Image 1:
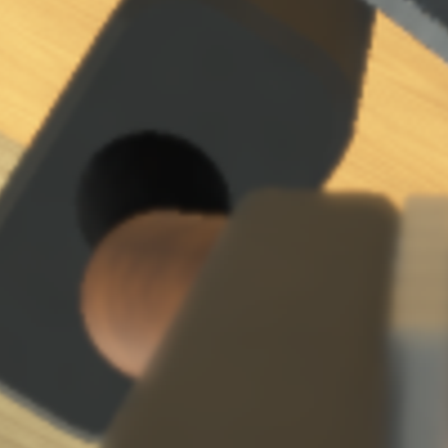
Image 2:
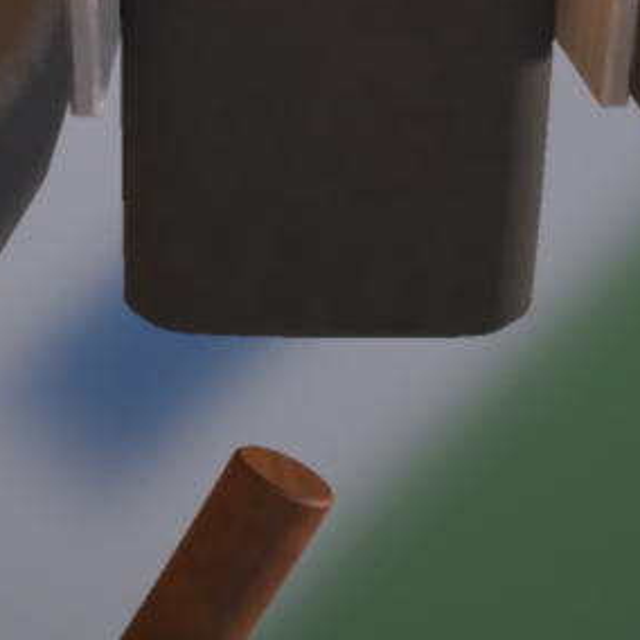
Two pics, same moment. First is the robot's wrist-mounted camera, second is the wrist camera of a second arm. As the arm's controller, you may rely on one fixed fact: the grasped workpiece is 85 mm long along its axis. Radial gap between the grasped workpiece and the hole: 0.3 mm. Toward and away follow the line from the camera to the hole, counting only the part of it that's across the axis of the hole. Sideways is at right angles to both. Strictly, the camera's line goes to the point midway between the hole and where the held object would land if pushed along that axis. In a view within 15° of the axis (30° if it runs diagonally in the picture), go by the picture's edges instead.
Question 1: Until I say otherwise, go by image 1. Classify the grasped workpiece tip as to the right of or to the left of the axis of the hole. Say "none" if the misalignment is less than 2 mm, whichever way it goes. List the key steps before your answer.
Leading end at [161, 296], hole at [153, 207]
Gap along the axis ≈ 18.5 mm
Pushed straight in, it lands at [194, 211]
Its miss has a component of 39.5 px to the right
Scale that way ≈ 13.91 px/mm
Offset = 39.5 / 13.91 = 2.8 mm
So: Right
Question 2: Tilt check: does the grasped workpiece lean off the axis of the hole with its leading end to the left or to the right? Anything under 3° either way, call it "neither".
Left
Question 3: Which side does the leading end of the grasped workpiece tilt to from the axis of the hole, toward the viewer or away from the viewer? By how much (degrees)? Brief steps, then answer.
Leading end at [161, 296]
10 mm back along its center line: [212, 307]
If it were straight, that would be at [139, 351]
The difference has a component of 61.3 px toward the viewer
At about 15.47 px/mm, that's 61.3 / 15.47 = 4.0 mm
Its back end leans asin(4.0 / 10) = 24° that way, so its leading end points away from the viewer
So: Away, 24°
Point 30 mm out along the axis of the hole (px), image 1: [86, 355]
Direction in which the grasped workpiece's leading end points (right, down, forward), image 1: [-0.44, 0.06, 0.89]
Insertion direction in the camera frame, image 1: [-0.01, -0.21, 0.98]
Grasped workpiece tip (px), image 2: [287, 472]
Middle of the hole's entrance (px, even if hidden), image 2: [308, 295]
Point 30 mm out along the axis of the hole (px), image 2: [298, 544]
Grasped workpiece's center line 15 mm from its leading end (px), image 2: [214, 590]
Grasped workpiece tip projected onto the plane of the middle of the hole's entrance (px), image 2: [292, 307]
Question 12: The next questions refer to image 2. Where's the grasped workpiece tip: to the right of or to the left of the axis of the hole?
Left
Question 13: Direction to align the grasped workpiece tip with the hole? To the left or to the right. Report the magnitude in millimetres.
Right, 1.4 mm
